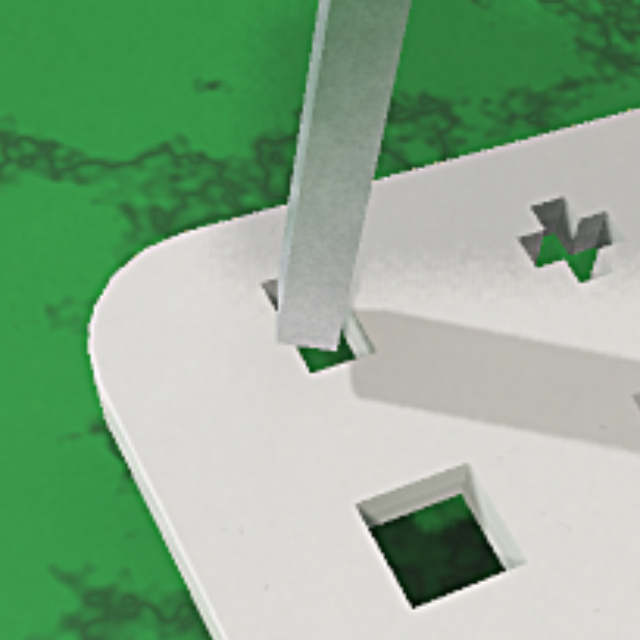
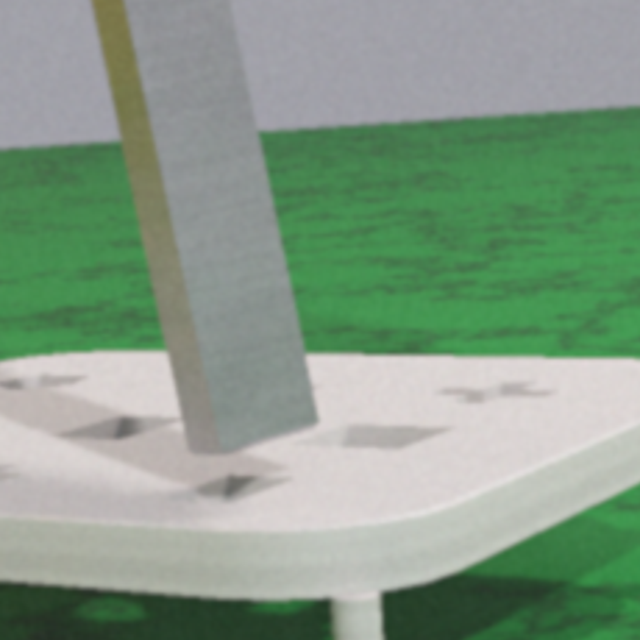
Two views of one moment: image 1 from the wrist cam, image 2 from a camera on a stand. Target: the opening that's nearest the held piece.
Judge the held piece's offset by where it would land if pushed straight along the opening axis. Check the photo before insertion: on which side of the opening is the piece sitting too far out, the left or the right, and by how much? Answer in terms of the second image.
The right, 3.3 mm

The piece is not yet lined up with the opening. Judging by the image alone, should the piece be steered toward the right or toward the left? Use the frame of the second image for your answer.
Toward the left

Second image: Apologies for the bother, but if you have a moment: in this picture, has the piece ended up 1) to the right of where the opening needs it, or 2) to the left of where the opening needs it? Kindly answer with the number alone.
1

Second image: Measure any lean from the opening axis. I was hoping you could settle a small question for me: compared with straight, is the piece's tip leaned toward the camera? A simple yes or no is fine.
Yes

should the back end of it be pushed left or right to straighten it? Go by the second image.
right

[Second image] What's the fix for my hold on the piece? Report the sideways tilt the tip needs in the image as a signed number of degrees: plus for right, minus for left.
-8.3°
